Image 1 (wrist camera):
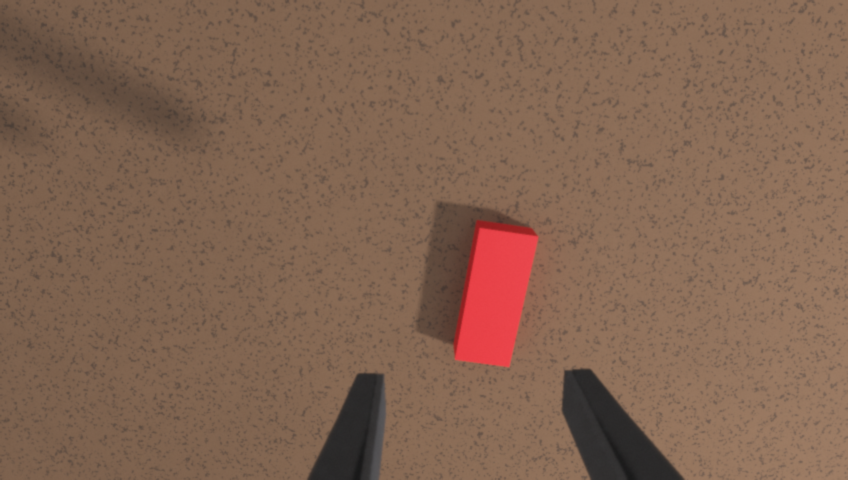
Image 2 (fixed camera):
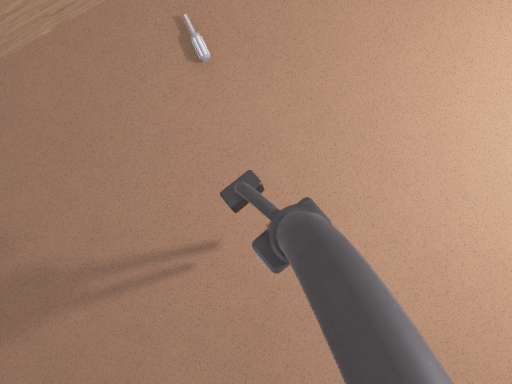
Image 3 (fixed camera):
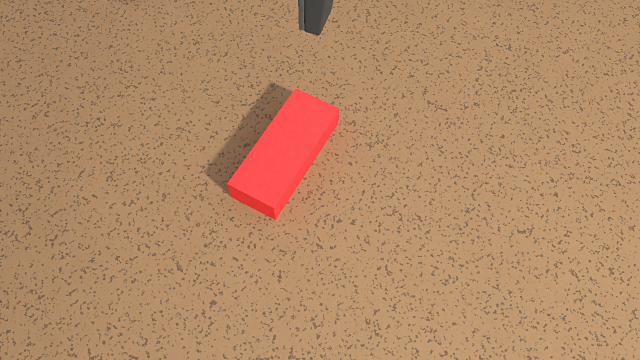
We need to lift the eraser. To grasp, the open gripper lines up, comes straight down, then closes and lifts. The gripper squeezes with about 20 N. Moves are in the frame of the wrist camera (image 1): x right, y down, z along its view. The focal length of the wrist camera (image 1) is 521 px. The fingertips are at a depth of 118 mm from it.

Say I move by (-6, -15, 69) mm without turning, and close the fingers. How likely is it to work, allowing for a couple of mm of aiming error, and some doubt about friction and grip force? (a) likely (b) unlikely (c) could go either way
b

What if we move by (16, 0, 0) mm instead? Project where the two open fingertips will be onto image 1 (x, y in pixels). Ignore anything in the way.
(455, 393) and (632, 389)

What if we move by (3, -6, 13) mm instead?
(399, 354) and (559, 351)

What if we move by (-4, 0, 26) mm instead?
(376, 366) and (521, 363)
